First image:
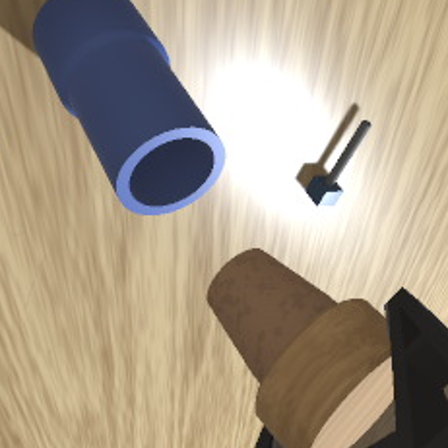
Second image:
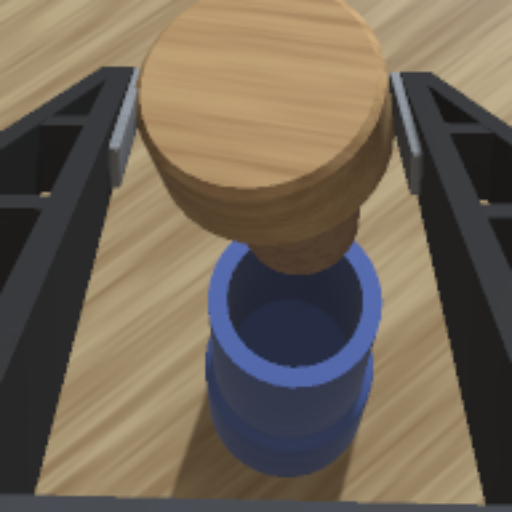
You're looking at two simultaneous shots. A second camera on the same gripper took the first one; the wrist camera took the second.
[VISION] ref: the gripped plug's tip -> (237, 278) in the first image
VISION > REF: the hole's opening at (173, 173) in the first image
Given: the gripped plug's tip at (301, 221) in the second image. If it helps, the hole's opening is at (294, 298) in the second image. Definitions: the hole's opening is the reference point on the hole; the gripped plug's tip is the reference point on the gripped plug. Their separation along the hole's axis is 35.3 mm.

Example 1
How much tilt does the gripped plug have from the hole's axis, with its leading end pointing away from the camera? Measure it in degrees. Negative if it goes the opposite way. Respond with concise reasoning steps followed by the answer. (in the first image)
If it were straight, the gripped plug would be seen about 61° from end-on
It's seen about 61° from end-on
Its tail end leans 61 - 61 = 0°
Answer: 0
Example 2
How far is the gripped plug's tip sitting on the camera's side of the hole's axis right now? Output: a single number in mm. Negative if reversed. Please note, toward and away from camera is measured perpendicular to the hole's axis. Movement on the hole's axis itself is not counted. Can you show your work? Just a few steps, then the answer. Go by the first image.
The first image: leading end at (237, 278), hole at (173, 173)
The second image: leading end at (301, 221), hole at (294, 298)
Let g be the gap along the axis, d the offset away from the first image's camera, and s the offset to the right in the first image
s ≈ 0.2 mm
In the first image it looks 27.2 mm out along the axis: 0.76 g + 0.65 d = 27.2
In the second image it looks 11.0 mm out along the axis: 0.3 g + 0.87 d + 0.4 s = 11.0
Solving: g = 35.5 mm, d = 0.3 mm
Answer: -0.3
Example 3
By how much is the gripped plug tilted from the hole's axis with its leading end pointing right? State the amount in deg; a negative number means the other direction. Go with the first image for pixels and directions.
-11
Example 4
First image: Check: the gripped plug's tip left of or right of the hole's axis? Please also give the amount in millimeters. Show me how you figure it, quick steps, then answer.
Leading end at (237, 278), hole at (173, 173)
Gap along the axis ≈ 35.3 mm
Pushed straight in, it lands at (174, 173)
Its miss has a component of 0.9 px right
Scale that way ≈ 4.01 px/mm
Offset = 0.9 / 4.01 = 0.2 mm
Answer: Right, 0.2 mm
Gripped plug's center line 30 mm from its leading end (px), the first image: (331, 376)
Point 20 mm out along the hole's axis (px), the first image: (206, 229)
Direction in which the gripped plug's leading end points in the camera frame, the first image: [-0.66, -0.53, 0.54]
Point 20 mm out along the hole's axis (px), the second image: (298, 259)
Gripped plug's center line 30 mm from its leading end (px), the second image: (268, 116)
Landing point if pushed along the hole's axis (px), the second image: (294, 296)
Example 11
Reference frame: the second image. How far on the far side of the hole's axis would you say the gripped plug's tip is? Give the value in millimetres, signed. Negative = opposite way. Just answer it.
0.5
